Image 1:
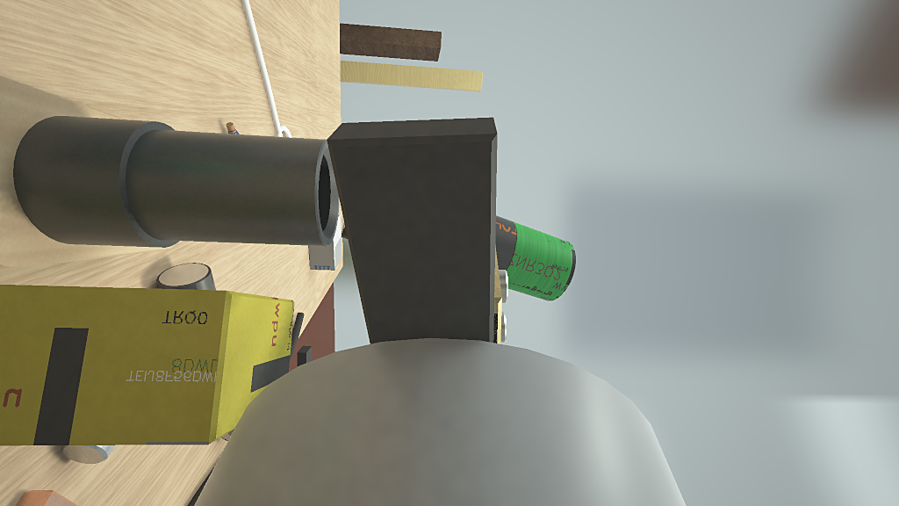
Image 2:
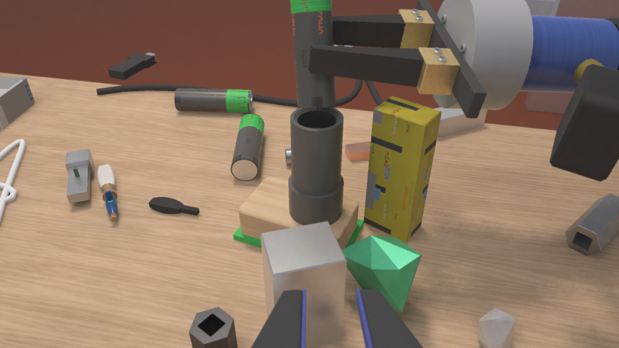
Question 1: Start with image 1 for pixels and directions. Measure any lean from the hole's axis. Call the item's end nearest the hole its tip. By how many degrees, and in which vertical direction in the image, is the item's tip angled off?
17° up

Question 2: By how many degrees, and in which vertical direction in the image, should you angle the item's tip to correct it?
17° down

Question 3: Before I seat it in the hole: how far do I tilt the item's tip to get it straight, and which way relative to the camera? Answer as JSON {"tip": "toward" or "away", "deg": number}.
{"tip": "away", "deg": 11}

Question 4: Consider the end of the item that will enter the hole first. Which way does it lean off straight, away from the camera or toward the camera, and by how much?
Toward the camera, 11°

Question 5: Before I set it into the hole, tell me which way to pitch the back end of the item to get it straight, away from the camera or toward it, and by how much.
Toward the camera by 11°

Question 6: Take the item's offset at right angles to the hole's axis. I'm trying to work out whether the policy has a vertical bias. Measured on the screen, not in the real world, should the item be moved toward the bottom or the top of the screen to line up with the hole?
Top
